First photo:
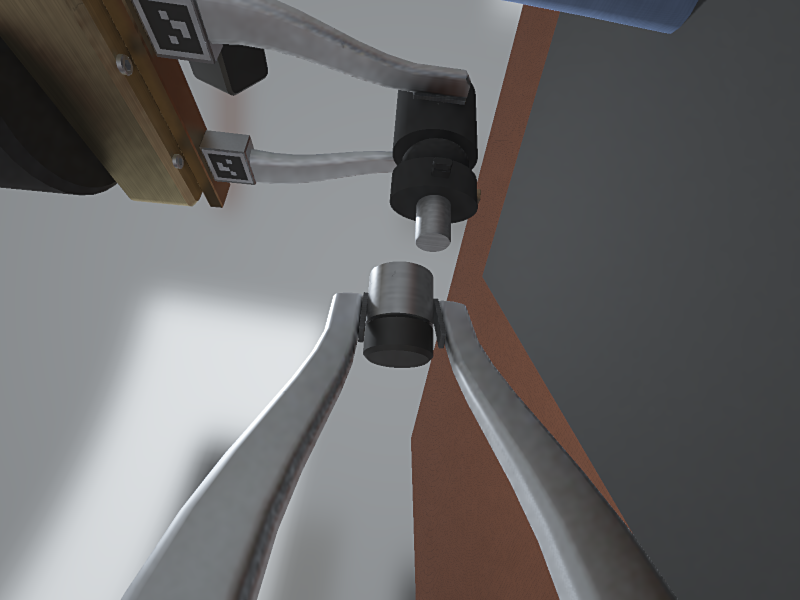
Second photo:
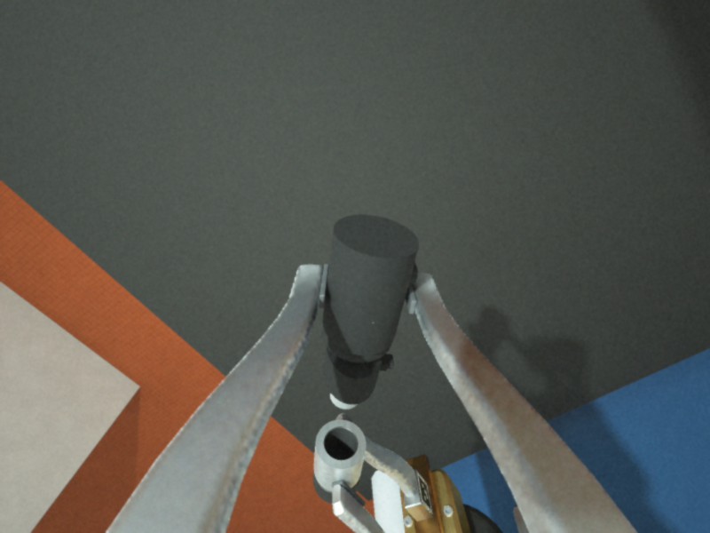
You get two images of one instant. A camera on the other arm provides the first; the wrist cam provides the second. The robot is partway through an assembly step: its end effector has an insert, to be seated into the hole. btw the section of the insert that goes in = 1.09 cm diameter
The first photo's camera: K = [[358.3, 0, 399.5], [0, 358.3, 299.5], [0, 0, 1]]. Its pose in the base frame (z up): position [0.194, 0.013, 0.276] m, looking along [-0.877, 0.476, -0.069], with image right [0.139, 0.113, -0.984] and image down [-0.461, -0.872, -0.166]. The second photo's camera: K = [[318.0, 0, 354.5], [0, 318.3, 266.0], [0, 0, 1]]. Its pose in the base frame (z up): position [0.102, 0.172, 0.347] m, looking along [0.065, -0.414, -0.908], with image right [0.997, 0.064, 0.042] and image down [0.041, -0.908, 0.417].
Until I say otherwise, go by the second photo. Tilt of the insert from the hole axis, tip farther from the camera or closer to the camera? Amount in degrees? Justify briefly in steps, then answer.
Tip at (345, 396)
50 mm back along its center line: (367, 279)
If it were straight, that would be at (361, 279)
The difference has a component of 1.5 px farther from the camera
At about 1.77 px/mm, that's 1.5 / 1.77 = 0.8 mm
Its tail end leans asin(0.8 / 50) = 1° that way, so its tip points closer to the camera
=> closer, 1°
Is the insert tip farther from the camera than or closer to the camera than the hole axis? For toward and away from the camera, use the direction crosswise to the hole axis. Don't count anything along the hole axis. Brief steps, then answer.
The second photo: tip at (345, 396), hole at (341, 442)
The first photo: tip at (432, 242), hole at (401, 278)
Let g be the gap along the axis, d the offset away from the second photo's camera, and s the offset to the right in the second photo
s ≈ -0.9 mm
In the second photo it looks 14.6 mm out along the axis: 0.53 g + 0.85 d + 0.01 s = 14.6
In the first photo it looks 11.1 mm out along the axis: 0.87 g + 0.01 d + 0.49 s = 11.1
Solving: g = 13.2 mm, d = 9.0 mm
=> farther
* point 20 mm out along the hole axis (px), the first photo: (404, 221)
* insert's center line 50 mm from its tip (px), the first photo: (435, 124)
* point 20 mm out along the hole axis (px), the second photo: (346, 405)
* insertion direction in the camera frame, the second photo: [-0.11, 0.87, 0.48]
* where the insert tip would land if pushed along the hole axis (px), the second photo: (341, 420)
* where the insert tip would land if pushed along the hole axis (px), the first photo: (432, 281)
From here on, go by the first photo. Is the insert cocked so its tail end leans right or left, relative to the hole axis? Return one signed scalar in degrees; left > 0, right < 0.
-1
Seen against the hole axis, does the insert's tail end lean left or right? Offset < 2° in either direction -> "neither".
neither
